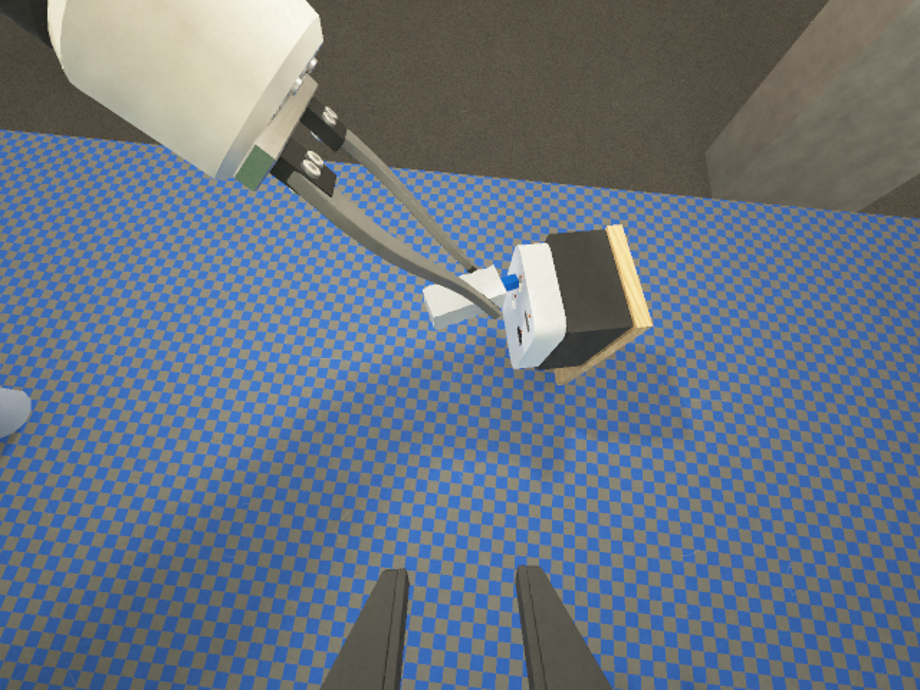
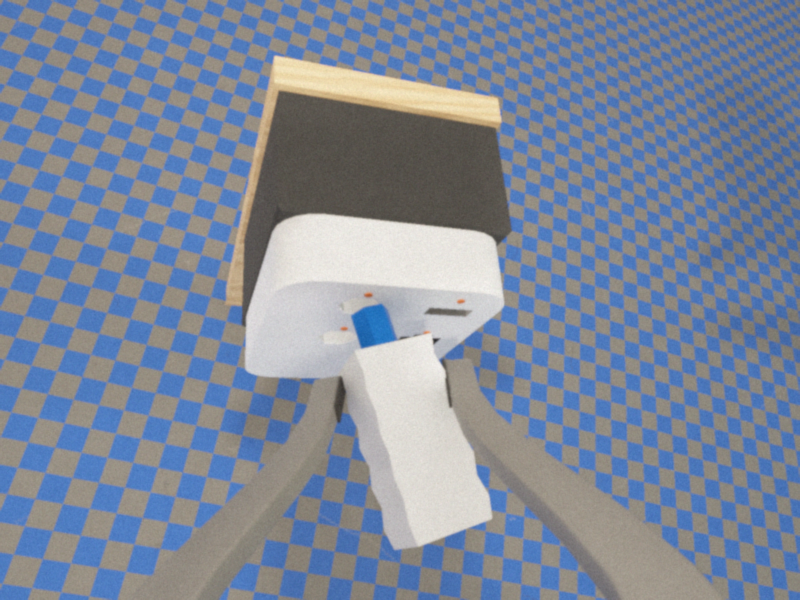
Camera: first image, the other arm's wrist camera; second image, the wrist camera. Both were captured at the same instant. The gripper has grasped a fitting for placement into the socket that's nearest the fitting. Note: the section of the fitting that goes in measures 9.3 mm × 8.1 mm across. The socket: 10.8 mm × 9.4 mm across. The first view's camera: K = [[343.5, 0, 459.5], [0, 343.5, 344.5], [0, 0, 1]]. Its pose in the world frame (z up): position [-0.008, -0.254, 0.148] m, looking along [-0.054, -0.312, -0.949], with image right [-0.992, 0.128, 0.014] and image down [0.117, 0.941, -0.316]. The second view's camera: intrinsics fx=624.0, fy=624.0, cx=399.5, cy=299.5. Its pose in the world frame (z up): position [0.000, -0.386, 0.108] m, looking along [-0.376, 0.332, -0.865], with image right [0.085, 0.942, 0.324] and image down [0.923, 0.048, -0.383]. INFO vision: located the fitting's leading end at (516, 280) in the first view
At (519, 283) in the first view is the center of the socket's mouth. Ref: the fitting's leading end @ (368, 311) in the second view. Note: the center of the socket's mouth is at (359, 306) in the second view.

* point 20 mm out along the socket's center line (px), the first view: (485, 286)
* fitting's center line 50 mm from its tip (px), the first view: (431, 309)
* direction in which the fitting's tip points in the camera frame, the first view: [0.93, -0.33, 0.14]
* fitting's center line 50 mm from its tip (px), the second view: (439, 526)
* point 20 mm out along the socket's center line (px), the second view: (363, 386)
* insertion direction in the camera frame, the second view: [-0.07, -0.92, 0.38]
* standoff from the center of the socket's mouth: 3.3 mm
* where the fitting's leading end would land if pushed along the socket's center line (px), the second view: (368, 298)
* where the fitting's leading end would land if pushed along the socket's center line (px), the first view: (521, 280)
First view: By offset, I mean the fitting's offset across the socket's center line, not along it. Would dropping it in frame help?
Yes
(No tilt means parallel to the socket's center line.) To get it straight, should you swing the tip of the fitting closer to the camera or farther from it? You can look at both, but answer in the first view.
closer
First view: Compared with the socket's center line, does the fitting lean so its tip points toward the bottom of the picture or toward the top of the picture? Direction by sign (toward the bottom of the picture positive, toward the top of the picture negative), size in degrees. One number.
-12.7
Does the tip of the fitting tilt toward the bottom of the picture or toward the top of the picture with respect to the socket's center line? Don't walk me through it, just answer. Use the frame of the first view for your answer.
up
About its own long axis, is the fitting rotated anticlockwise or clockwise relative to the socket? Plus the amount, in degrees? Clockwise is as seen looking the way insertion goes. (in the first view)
anticlockwise, 1.7°
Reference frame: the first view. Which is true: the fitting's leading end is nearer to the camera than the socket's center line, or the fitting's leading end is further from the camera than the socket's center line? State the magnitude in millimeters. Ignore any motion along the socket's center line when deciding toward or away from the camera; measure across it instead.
nearer, 5.0 mm
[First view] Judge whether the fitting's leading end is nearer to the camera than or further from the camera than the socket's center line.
nearer
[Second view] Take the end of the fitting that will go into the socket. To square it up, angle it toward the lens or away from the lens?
Away from the lens
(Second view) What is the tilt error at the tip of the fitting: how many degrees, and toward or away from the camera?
3.7° toward the camera
